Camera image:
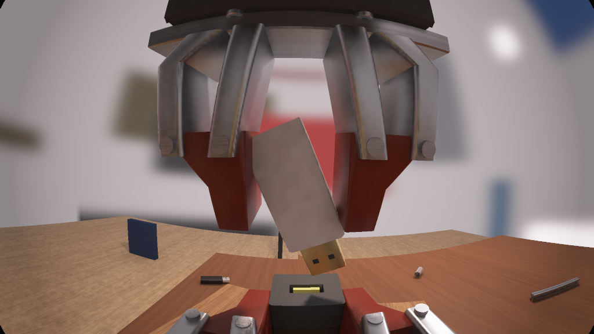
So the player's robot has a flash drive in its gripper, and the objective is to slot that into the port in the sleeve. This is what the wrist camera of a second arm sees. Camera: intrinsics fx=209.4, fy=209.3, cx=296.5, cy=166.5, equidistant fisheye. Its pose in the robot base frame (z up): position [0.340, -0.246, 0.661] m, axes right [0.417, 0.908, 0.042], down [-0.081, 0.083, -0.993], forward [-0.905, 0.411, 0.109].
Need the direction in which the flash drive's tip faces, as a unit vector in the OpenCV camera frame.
[0.37, 0.92, 0.12]
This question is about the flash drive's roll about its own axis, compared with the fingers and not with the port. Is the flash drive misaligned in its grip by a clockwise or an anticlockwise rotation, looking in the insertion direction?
Clockwise
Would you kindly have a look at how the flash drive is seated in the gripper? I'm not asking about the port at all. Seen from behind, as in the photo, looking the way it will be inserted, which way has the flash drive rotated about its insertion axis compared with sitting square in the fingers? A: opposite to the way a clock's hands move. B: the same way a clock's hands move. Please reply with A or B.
B
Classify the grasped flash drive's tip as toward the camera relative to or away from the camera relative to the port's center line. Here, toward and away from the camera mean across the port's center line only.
away
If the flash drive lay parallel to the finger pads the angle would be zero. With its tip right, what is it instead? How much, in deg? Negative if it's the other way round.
23
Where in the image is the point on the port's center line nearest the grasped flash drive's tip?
(307, 268)
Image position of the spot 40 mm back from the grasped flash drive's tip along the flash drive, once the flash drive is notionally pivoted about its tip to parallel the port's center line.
(334, 148)
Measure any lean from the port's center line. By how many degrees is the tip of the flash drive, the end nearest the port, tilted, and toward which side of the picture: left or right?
22° to the right
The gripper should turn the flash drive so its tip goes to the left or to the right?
So the tip goes to the left.
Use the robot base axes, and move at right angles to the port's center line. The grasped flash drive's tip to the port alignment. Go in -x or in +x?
-x
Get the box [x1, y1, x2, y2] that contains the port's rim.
[289, 284, 324, 293]
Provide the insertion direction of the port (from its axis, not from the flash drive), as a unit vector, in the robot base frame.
[-0.21, 0.14, -0.97]
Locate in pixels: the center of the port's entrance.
(306, 288)
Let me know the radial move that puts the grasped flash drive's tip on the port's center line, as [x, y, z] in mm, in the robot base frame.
[-3.0, -6.7, -0.3]
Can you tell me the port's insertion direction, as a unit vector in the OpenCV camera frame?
[0.00, 0.99, 0.15]
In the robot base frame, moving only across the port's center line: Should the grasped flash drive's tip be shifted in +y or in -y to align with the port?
-y
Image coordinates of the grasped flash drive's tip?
(328, 267)
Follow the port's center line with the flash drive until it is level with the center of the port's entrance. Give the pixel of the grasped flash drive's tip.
(326, 287)
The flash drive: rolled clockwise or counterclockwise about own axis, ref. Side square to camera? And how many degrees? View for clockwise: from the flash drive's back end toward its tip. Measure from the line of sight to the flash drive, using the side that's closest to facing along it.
clockwise, 11°
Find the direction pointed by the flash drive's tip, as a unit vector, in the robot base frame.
[-0.03, 0.46, -0.89]
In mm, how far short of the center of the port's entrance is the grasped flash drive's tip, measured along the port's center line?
9.4 mm
